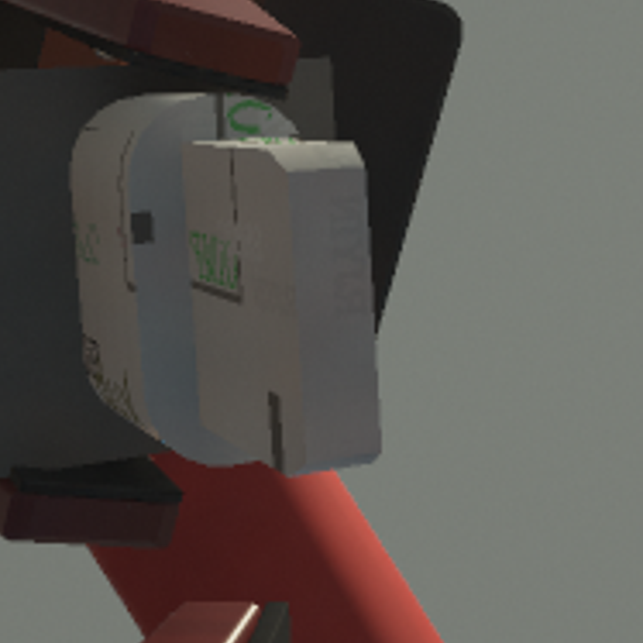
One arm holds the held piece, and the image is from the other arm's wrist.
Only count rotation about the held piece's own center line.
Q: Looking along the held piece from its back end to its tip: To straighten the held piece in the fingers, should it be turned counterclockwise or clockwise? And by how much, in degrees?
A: Counterclockwise, 16.2°
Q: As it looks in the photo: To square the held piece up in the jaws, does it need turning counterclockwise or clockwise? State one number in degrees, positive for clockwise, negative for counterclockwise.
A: +16.2
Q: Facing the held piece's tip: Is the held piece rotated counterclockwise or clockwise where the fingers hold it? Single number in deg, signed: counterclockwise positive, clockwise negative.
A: +16.2
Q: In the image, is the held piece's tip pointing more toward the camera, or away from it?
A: Toward
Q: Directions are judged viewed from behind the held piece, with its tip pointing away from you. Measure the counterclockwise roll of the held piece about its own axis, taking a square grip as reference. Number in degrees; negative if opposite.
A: -16.2
